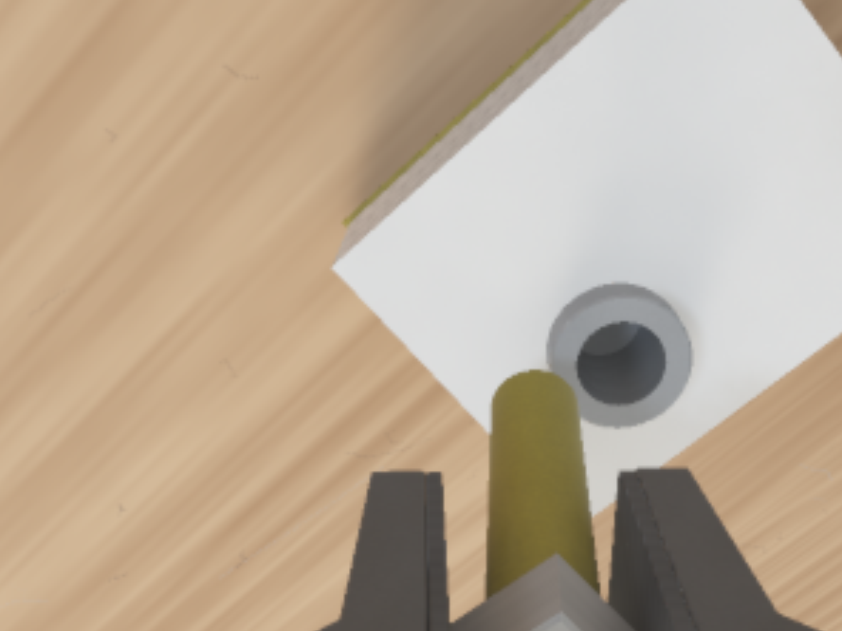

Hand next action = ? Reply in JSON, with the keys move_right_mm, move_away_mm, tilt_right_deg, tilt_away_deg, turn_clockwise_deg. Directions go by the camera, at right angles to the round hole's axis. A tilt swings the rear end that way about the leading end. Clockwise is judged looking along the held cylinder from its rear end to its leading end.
{"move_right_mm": 13.9, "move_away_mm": 0.3, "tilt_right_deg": 4, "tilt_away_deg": -5, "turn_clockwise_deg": 0}
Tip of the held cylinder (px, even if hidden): (534, 403)
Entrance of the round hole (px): (621, 364)
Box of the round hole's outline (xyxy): [576, 321, 666, 405]
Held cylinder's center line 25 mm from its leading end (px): (538, 495)
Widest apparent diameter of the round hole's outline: 91 px
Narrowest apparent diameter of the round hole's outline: 82 px
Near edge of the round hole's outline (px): (609, 323)
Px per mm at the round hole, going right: 6.8
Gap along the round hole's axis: 5.8 mm
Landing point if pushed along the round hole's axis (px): (531, 389)
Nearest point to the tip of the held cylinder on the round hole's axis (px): (626, 377)
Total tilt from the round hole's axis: 7°
